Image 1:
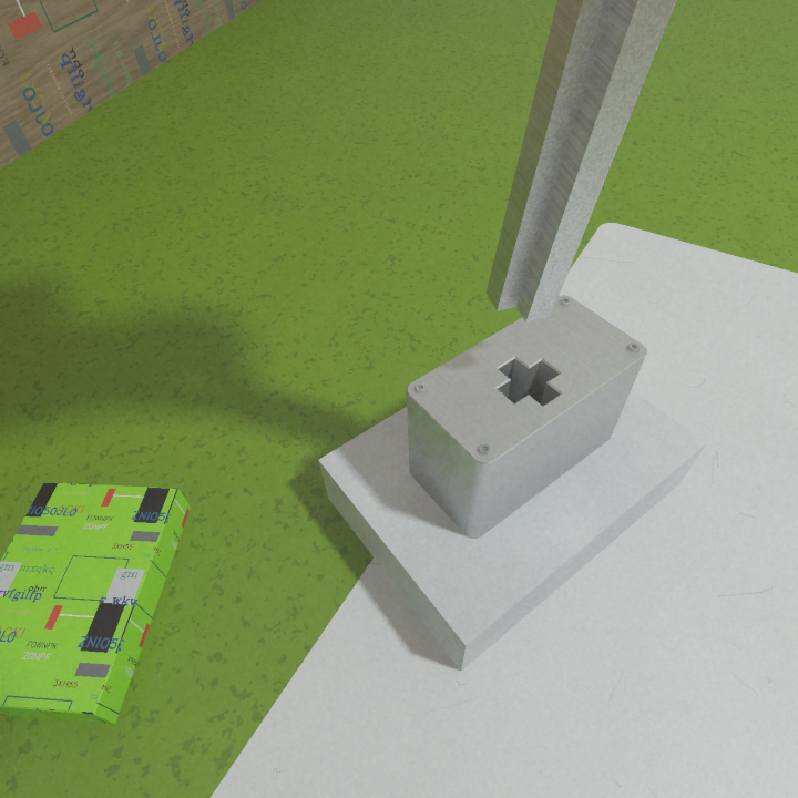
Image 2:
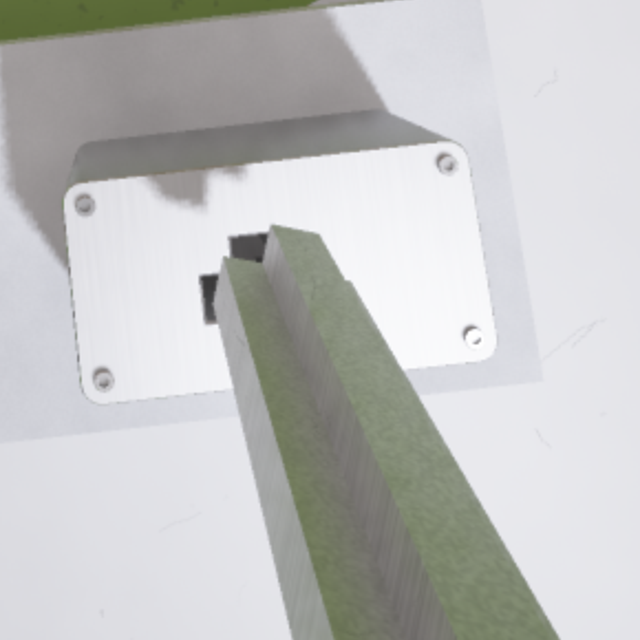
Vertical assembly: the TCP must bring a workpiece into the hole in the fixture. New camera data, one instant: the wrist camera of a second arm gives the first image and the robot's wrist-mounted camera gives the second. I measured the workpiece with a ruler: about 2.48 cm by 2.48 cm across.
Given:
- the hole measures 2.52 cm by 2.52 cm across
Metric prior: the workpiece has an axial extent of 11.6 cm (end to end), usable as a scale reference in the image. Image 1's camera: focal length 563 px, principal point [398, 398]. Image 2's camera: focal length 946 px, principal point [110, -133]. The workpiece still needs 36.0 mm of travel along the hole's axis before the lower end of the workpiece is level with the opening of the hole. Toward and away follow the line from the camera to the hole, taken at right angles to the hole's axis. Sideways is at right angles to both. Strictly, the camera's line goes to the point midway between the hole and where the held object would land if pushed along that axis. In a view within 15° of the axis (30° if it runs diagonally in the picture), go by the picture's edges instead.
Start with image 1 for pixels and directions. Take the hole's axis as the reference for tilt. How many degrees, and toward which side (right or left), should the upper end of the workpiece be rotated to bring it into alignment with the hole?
6° to the left
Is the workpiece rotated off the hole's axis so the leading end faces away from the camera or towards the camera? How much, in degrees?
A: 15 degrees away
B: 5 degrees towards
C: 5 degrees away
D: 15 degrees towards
C
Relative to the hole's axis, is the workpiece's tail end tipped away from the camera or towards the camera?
towards
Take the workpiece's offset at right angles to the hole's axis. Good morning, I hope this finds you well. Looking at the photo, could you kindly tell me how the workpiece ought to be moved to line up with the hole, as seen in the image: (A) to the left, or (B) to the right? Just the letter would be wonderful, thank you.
B
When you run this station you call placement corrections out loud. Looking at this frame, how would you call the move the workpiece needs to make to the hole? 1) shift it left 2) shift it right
2
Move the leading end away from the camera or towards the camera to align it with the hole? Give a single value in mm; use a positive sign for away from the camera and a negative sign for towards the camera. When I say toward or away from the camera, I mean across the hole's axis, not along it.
-7.3
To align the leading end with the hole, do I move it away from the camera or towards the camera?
towards
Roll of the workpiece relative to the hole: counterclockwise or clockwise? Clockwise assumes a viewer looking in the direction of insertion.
clockwise
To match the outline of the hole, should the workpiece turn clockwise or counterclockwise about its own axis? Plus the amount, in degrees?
counterclockwise, 18 degrees
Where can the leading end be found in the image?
[521, 295]
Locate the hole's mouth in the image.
[528, 380]
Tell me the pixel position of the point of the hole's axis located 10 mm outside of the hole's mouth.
[532, 363]
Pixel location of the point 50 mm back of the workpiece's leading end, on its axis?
[561, 174]
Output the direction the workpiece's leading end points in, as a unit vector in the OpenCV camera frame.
[-0.04, 0.55, 0.83]
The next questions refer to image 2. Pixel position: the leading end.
[281, 291]
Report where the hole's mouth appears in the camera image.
[259, 293]
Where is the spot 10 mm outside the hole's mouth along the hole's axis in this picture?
[265, 308]
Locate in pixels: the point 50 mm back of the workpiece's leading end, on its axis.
[347, 454]
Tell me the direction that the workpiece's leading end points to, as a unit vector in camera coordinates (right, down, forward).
[0.00, 0.00, 1.00]
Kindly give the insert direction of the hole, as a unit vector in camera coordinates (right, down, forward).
[0.01, 0.13, 0.99]
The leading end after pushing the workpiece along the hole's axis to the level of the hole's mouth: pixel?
[255, 242]
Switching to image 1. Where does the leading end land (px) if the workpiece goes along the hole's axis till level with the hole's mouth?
[510, 363]
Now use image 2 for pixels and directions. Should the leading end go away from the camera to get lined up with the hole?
yes
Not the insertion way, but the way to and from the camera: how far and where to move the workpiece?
10.3 mm farther from the camera
